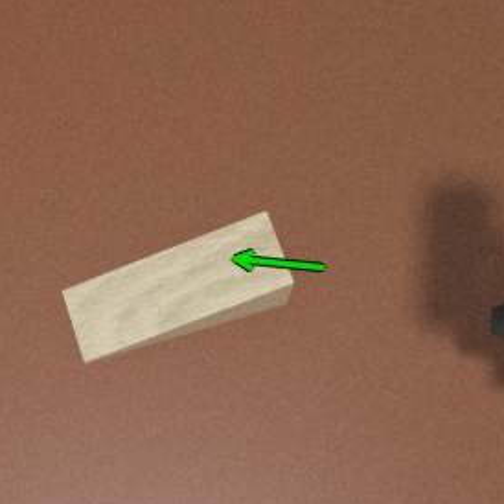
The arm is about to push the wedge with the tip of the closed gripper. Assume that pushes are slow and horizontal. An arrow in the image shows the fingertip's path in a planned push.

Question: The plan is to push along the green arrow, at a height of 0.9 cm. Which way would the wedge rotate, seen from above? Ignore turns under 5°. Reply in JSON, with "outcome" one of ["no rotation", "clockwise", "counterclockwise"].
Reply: {"outcome": "counterclockwise"}
